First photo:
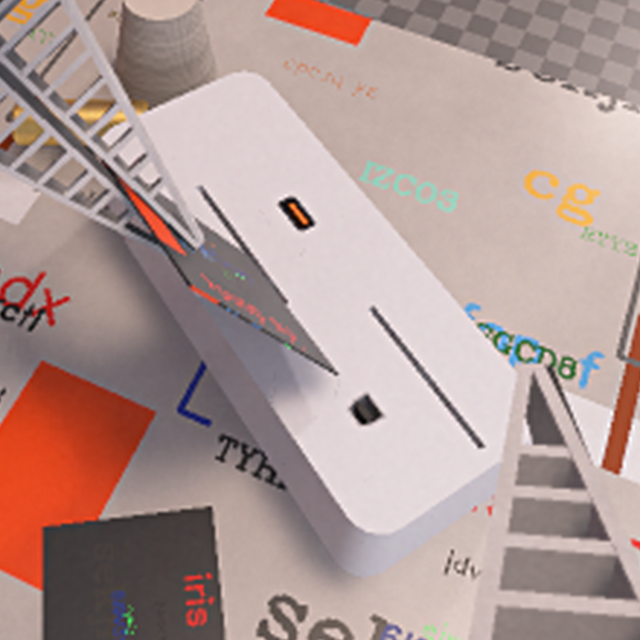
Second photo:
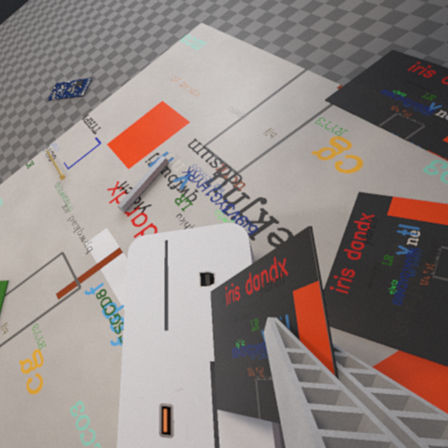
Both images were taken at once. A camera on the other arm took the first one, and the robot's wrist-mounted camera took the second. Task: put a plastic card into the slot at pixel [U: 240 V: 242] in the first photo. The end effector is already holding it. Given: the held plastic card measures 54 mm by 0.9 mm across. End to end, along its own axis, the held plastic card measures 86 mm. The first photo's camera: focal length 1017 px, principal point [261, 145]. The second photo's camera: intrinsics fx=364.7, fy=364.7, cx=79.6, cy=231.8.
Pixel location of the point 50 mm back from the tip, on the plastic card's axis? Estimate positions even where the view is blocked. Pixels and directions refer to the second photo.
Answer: [262, 335]
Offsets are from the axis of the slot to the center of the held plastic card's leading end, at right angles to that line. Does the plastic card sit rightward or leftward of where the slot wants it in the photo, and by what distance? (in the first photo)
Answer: Rightward, 17 mm
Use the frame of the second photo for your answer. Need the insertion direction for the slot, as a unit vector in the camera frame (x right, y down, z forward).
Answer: [0.48, 0.47, 0.74]
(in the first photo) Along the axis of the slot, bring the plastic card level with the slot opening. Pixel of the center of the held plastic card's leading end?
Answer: [289, 320]
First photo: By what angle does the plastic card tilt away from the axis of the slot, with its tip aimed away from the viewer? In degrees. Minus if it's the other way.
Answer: 12.1
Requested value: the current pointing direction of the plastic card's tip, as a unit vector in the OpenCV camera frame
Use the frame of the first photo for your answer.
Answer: [0.46, 0.42, 0.78]
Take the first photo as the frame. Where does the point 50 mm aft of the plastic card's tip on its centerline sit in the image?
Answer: [211, 260]
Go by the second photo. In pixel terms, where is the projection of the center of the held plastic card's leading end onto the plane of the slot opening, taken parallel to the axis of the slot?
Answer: [216, 349]
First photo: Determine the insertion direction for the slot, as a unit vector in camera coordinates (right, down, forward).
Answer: [-0.03, 0.62, 0.78]
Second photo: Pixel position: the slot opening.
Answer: [215, 425]
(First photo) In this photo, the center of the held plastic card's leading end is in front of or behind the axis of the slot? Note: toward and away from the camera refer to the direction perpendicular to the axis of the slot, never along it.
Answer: in front
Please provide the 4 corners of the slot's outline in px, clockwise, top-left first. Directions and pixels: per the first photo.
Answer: [196, 187], [201, 184], [289, 302], [283, 305]
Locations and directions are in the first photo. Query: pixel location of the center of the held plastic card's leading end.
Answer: [290, 312]
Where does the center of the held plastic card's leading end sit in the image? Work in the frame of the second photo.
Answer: [214, 347]
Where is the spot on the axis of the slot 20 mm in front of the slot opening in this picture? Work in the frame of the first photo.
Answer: [241, 208]
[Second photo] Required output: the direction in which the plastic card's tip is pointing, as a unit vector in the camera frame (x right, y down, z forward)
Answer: [0.00, 0.37, 0.93]
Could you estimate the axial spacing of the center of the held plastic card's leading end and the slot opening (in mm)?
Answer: 5 mm
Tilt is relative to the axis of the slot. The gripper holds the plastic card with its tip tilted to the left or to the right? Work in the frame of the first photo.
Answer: The tip is tilted to the right.
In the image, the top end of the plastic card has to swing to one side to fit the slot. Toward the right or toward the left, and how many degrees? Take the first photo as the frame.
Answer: Toward the right, 28.2°
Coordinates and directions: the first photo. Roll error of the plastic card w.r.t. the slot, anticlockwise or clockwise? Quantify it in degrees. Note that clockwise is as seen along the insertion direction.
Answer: anticlockwise, 0.4°
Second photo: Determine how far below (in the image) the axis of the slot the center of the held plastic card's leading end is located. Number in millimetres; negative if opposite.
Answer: -32
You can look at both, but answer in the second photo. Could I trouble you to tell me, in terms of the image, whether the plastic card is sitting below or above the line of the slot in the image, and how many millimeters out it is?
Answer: Above, 32 mm
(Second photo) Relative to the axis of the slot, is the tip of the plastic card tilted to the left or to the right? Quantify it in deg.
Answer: left, 28.1°
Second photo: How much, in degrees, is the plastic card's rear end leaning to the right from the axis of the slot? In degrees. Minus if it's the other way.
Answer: 28.1
